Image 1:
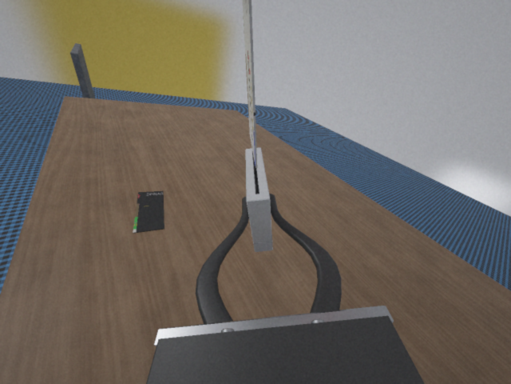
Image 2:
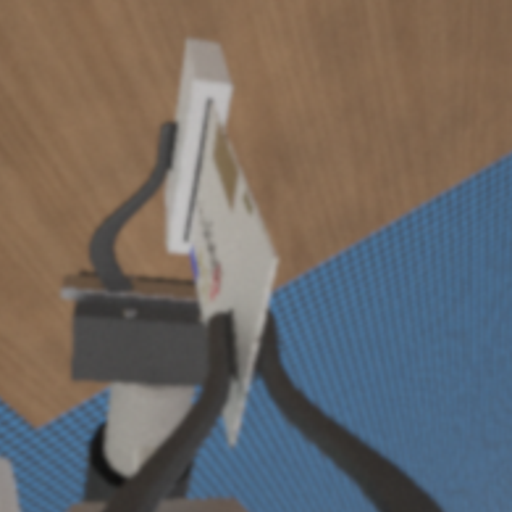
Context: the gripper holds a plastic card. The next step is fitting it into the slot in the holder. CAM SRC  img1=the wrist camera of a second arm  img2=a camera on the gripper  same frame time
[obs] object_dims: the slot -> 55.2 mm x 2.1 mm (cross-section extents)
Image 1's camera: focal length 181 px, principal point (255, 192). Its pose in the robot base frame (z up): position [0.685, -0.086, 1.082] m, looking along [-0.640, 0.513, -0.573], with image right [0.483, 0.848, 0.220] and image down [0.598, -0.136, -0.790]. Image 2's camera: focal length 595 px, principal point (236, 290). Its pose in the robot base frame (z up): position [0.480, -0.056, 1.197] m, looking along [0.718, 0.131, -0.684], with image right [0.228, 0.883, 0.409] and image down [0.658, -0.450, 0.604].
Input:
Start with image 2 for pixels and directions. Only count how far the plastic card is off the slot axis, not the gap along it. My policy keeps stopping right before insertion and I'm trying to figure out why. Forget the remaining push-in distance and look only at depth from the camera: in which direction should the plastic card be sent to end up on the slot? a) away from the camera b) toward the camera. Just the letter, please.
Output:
a

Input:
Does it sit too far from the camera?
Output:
No.

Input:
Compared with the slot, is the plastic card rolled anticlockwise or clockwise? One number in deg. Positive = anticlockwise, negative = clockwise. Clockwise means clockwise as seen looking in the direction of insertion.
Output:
+2.0
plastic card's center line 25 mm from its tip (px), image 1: (250, 105)
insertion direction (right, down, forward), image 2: [-0.11, -0.62, 0.78]

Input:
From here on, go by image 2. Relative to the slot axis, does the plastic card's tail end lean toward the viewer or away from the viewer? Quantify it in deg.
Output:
1.1° toward
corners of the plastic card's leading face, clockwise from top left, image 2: (209, 106), (212, 106), (193, 250), (190, 250)
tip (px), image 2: (200, 183)
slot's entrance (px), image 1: (255, 168)
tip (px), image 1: (252, 148)
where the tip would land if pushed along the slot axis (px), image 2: (198, 166)
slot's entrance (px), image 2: (197, 176)
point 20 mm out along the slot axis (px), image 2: (200, 205)
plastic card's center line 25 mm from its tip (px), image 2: (211, 222)

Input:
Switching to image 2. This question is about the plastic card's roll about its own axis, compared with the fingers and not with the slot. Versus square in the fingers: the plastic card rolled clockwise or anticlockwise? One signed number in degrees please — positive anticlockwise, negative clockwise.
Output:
-13.7
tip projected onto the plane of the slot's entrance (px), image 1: (254, 165)

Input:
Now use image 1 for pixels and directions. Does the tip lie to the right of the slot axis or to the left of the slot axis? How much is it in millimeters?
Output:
0.1 mm left
